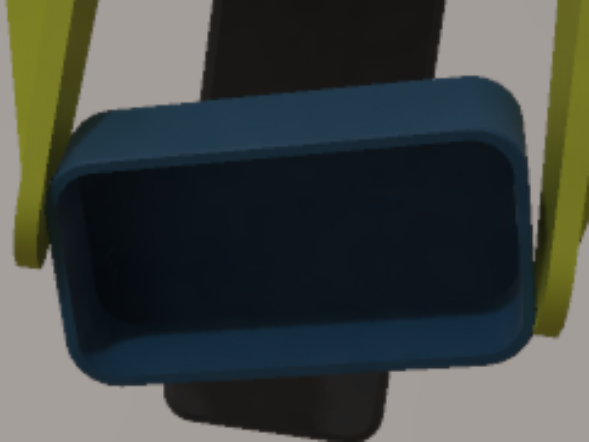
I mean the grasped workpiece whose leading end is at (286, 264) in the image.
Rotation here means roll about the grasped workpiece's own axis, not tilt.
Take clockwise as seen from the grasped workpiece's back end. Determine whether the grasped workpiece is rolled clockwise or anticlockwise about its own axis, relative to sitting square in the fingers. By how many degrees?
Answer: 13° clockwise
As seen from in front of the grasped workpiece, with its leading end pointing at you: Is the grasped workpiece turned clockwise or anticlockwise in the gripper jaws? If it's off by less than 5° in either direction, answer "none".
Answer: Anticlockwise
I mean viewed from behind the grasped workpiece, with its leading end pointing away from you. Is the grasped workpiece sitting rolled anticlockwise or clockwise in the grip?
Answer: Clockwise
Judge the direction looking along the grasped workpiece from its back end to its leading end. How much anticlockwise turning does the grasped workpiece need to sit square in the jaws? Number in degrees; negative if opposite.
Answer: +13
